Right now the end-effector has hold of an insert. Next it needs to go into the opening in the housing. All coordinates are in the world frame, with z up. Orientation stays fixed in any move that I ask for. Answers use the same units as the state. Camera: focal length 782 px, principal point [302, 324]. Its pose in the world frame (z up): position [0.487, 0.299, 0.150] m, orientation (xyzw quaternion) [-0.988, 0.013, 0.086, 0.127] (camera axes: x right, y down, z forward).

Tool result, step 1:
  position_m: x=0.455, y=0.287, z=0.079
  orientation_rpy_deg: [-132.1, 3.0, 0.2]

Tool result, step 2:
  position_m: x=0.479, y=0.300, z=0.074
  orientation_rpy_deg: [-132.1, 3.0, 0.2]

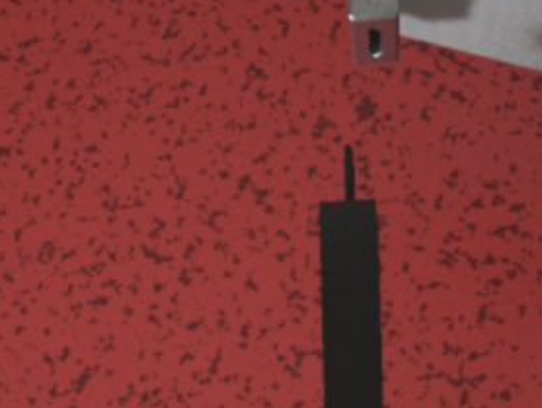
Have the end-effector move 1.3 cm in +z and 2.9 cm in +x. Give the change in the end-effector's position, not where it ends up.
x=0.029, y=0.000, z=0.013

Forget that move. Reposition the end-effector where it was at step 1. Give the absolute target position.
x=0.455, y=0.287, z=0.079

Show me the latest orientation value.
[-132.1, 3.0, 0.2]
